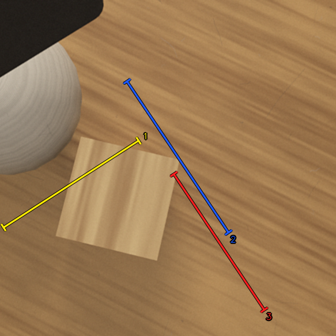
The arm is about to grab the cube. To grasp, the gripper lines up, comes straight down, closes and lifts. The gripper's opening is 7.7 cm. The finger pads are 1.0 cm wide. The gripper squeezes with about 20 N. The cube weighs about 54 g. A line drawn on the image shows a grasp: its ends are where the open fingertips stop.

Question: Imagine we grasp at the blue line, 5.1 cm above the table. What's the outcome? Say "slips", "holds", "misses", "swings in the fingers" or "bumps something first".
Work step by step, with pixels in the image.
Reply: Open fingertips: (127, 81) and (228, 232)
Way in: clear.
Between the pads: nothing. They close 0.7 cm short of it.
Answer: misses
